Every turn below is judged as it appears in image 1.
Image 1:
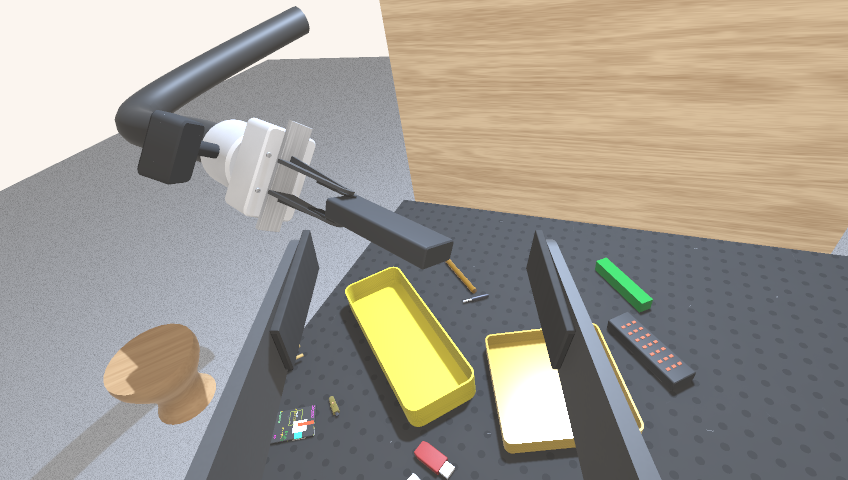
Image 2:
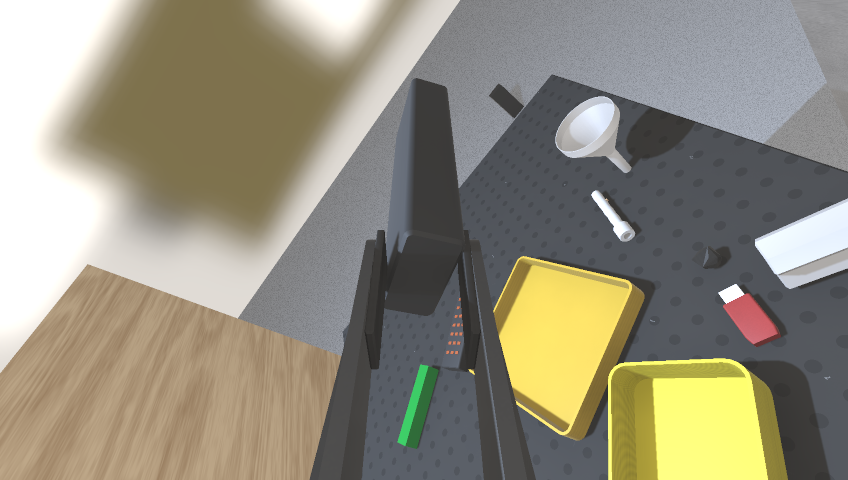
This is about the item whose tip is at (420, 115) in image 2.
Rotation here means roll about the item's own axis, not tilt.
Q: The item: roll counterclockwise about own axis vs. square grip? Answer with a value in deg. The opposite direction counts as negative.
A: 16.0
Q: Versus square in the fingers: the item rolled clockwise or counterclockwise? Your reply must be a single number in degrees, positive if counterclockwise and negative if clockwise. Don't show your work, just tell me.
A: 16.0
